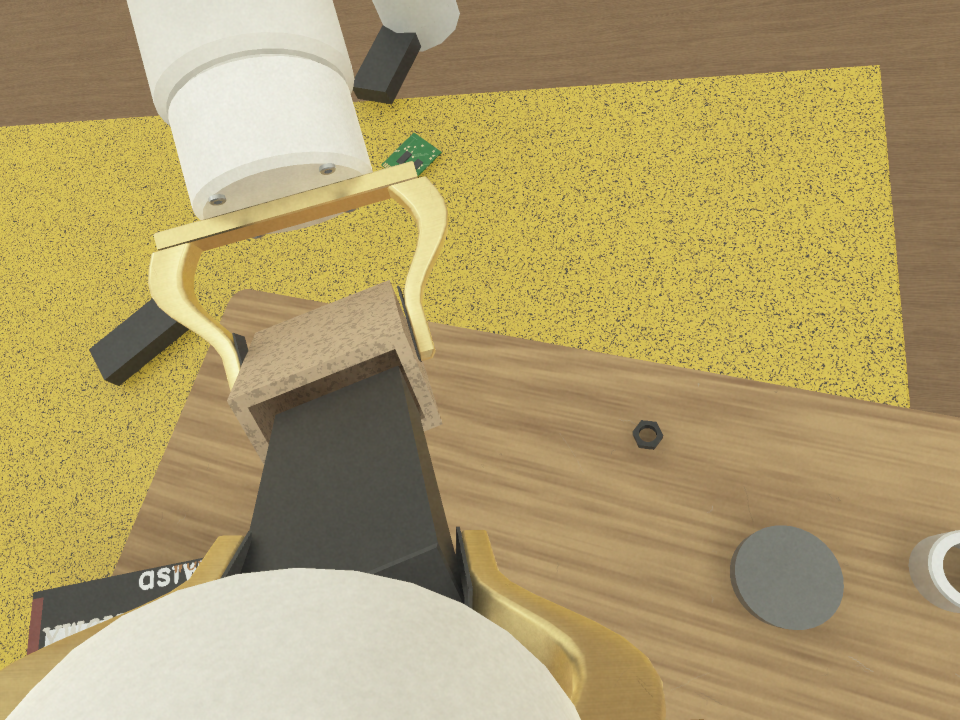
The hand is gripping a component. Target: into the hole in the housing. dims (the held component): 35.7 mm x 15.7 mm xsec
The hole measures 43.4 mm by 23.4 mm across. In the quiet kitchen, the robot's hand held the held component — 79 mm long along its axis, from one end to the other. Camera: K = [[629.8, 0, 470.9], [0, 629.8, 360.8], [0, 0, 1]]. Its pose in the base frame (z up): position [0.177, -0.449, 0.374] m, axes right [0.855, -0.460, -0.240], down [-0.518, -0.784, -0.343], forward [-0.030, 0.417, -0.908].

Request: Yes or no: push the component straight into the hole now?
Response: Yes. It's lined up and straight, so push it straight in.

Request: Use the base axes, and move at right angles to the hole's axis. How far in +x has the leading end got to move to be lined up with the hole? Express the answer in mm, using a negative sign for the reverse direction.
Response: -3

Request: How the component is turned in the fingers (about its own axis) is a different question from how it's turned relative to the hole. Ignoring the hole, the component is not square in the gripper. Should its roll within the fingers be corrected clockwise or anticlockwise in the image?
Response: Clockwise

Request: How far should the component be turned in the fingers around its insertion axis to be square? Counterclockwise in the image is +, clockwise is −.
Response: -21.9°

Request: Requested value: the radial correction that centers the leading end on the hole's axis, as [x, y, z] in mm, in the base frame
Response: [-3.2, 0.0, 0.0]

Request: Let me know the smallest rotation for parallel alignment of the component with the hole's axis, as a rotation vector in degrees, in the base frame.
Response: [0, 0, 0]

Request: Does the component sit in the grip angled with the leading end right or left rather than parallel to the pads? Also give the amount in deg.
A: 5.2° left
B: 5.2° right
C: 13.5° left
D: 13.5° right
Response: A

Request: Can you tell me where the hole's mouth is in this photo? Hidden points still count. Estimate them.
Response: (339, 412)

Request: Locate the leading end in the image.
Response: (348, 413)

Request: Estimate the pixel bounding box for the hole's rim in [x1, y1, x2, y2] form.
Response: [247, 348, 425, 474]

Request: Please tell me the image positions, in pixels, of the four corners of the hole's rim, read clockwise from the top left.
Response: (247, 407), (395, 348), (425, 417), (285, 474)

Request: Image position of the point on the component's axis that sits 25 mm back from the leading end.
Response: (349, 457)

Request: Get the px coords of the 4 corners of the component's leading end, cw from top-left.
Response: (277, 414), (397, 366), (416, 411), (301, 458)

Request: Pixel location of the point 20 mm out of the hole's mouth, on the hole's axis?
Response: (338, 446)

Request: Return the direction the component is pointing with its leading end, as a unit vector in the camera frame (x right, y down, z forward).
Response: [-0.19, -0.36, 0.92]

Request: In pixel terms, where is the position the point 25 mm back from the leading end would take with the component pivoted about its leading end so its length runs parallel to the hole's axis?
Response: (349, 457)
